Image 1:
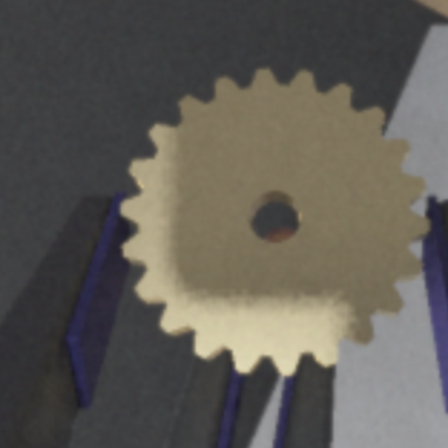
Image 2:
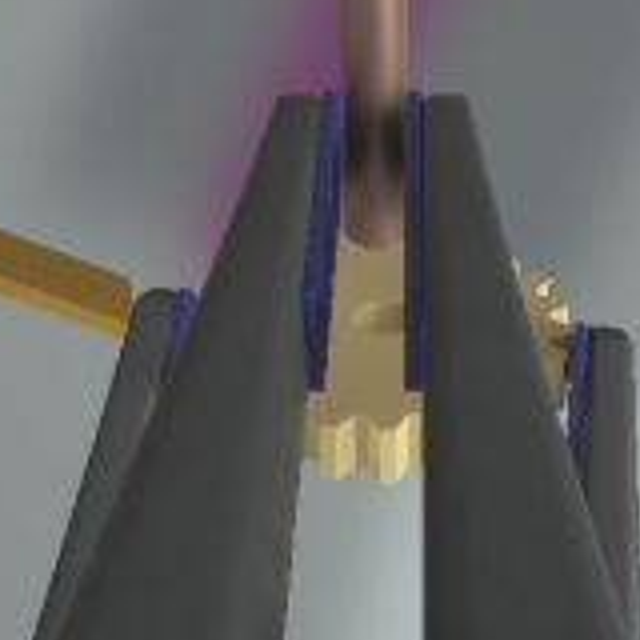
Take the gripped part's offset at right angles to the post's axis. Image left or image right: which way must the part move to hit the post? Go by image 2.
Image left
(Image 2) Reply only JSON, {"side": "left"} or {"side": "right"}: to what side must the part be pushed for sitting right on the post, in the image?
{"side": "left"}
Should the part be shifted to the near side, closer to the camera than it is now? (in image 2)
Yes
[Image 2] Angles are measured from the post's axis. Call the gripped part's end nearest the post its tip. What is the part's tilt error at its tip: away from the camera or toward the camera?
The tip is off by 3° away from the camera.
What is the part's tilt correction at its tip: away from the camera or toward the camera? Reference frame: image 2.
The tip needs 3° toward the camera.
